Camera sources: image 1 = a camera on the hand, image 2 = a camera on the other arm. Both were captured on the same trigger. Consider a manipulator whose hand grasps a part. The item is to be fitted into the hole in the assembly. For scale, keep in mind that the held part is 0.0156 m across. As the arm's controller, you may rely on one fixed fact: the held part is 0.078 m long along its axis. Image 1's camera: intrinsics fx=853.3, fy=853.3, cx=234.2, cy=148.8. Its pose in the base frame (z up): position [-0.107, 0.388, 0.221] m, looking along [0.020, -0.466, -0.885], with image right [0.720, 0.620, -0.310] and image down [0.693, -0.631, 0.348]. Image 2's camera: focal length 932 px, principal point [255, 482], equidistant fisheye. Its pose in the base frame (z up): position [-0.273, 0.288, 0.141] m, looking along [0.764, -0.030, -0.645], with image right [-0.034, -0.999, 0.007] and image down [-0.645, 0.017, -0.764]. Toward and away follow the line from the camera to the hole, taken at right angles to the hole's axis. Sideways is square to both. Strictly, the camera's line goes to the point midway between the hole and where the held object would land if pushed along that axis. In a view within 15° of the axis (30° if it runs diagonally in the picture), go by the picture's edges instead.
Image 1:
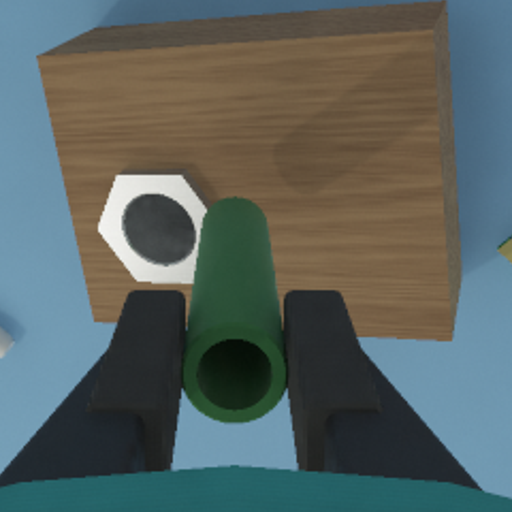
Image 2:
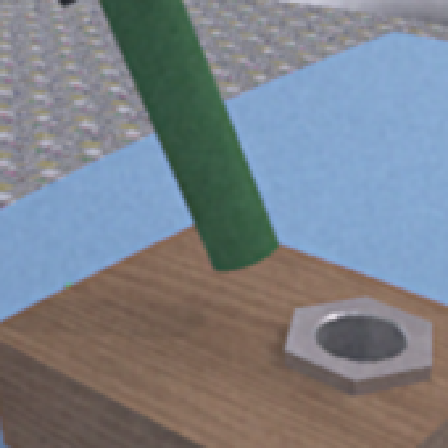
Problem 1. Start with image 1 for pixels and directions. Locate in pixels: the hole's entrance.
[158, 230]

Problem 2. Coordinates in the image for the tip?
[234, 229]

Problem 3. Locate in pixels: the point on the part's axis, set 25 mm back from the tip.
[234, 261]

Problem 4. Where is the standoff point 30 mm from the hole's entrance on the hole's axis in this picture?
[107, 286]

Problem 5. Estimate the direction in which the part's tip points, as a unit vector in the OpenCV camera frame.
[0.00, -0.17, 0.98]

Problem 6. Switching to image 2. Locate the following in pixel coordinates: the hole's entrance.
[361, 335]

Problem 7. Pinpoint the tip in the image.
[245, 255]

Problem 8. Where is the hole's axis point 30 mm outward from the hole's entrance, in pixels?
[370, 208]

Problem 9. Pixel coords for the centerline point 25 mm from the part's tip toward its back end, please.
[203, 151]

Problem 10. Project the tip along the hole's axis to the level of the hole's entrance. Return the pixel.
[245, 308]

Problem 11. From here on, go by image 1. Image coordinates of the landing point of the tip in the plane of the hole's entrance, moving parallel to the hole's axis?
[251, 205]

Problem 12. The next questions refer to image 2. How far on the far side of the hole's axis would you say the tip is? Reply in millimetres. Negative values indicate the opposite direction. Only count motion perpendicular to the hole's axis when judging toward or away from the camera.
9.8

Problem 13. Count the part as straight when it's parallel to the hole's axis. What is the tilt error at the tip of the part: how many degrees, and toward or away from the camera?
4° toward the camera

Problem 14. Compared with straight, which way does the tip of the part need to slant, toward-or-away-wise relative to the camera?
Away from the camera

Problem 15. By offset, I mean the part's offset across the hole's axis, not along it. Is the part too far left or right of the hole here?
left

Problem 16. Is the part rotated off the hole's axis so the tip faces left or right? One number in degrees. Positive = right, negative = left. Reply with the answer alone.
21

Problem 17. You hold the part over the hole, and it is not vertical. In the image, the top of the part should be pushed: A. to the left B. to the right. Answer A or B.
B
